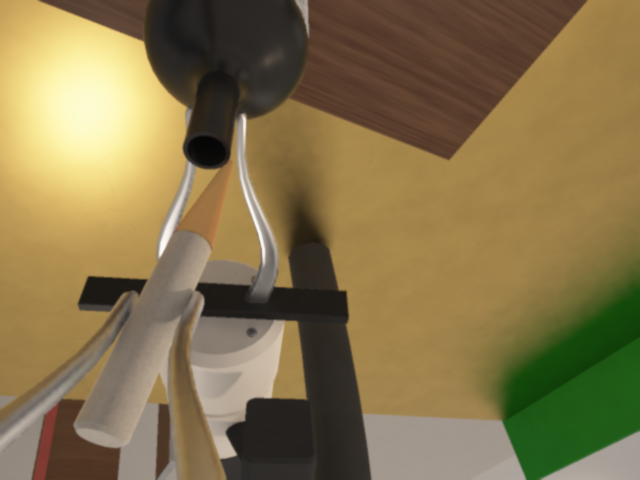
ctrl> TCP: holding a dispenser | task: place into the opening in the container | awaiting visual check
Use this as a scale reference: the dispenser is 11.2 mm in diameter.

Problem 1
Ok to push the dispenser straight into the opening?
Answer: Not yet. Swing the dispenser's tail end 11.3° right and 3.9° to the near side, pivoting on its tip. Shift the dispenser 7 mm left and 2 mm to the near side. Then push it straight in.
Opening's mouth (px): [206, 151]
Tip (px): [229, 162]
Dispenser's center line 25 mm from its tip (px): [203, 218]
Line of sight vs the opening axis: 38.7°
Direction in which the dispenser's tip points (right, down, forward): [0.18, -0.73, 0.66]
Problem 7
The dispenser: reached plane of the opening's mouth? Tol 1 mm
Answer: Yes
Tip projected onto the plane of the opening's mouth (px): [229, 161]
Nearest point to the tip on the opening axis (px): [206, 152]
